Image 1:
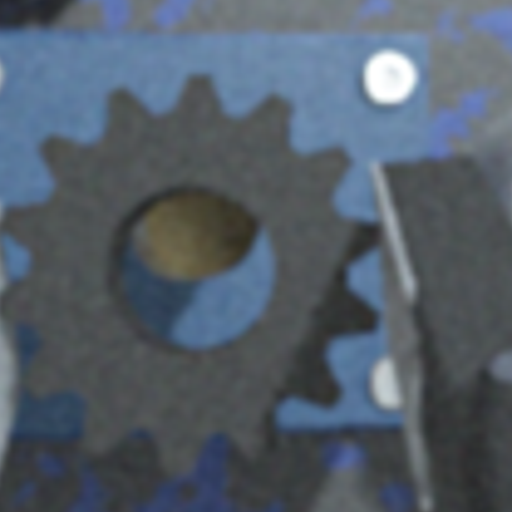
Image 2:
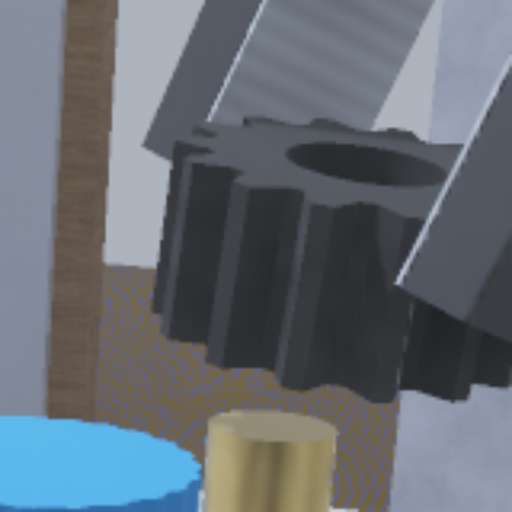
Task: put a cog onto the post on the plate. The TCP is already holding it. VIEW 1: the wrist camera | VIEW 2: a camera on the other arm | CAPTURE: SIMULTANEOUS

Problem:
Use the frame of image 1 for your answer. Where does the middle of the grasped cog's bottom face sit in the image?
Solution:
x=199, y=269
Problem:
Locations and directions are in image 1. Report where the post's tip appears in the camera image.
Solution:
x=204, y=219
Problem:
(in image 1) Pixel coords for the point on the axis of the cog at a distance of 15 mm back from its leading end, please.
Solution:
x=190, y=269
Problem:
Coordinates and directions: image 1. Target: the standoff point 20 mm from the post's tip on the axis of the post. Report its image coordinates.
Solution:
x=221, y=211
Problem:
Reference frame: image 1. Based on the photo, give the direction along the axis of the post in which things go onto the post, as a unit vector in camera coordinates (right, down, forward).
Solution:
[-0.15, 0.19, 0.97]
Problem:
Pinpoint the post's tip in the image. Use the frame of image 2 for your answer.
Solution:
x=272, y=425
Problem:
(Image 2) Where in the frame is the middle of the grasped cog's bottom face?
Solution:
x=335, y=335
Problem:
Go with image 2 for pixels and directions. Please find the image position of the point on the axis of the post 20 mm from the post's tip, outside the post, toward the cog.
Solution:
x=289, y=233
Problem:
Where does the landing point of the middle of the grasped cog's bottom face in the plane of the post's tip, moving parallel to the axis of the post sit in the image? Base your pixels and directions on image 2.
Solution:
x=326, y=426
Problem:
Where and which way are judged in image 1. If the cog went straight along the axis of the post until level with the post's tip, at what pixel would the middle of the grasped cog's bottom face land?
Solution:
x=191, y=269
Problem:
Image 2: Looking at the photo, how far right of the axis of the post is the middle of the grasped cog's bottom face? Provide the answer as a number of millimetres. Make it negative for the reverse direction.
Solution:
5.6
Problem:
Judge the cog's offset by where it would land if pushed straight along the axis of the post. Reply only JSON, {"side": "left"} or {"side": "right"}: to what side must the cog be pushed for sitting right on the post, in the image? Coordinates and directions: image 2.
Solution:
{"side": "left"}
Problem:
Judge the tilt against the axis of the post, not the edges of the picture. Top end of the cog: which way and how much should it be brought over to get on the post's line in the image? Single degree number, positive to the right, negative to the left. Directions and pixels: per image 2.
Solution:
-4°
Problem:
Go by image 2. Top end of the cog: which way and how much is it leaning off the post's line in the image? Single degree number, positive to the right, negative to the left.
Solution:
4°
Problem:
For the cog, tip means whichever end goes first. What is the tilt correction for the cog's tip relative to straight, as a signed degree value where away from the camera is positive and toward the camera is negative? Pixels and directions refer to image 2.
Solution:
-7°
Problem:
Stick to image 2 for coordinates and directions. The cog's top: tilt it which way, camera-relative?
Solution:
Away from the camera.
